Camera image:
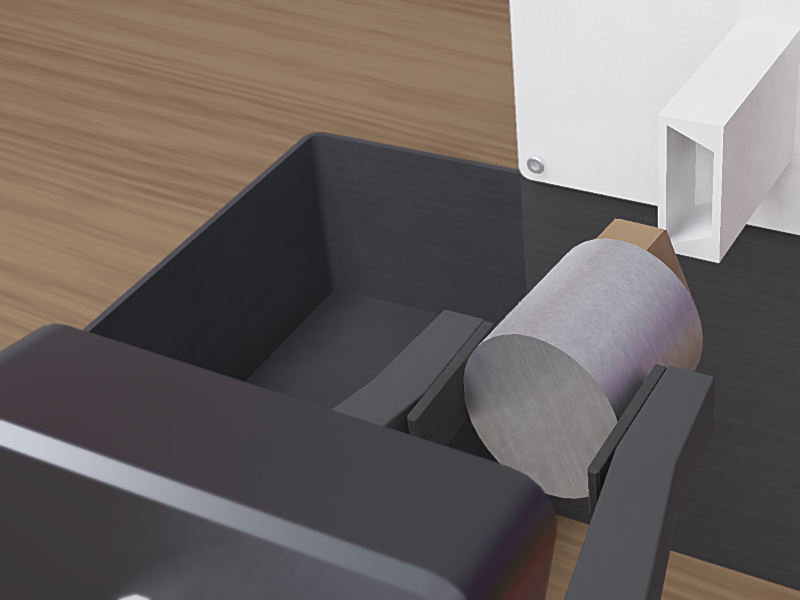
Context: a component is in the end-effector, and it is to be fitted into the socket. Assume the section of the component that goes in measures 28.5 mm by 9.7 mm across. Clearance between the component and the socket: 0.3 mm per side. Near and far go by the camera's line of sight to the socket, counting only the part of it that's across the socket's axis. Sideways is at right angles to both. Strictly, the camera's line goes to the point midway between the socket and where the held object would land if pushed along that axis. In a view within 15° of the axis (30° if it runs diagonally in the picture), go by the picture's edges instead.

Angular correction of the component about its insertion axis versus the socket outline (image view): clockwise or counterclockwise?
clockwise

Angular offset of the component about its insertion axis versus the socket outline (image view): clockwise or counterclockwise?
counterclockwise

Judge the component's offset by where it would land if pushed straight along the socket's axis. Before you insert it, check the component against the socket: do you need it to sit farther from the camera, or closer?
Closer

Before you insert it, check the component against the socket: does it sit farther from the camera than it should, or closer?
Farther

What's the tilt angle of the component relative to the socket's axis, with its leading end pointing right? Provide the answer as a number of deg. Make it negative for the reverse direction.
3

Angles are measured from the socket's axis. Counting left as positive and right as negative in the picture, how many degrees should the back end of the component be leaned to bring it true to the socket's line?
-3°

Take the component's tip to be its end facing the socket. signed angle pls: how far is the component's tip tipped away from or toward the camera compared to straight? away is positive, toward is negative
+2°

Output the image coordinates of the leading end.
x=662, y=275

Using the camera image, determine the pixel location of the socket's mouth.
x=689, y=190

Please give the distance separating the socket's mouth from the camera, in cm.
32.9 cm

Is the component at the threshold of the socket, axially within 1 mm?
no

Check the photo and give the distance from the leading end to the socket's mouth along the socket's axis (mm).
23.9

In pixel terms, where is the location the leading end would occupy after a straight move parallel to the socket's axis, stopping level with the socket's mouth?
x=705, y=216
